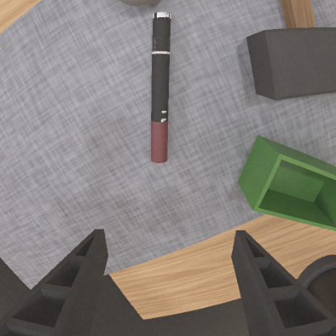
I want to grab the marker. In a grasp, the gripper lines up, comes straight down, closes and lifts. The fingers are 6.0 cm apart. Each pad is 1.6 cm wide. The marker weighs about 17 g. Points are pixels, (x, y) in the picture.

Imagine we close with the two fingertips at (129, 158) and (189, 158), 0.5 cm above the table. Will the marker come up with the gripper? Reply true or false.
true
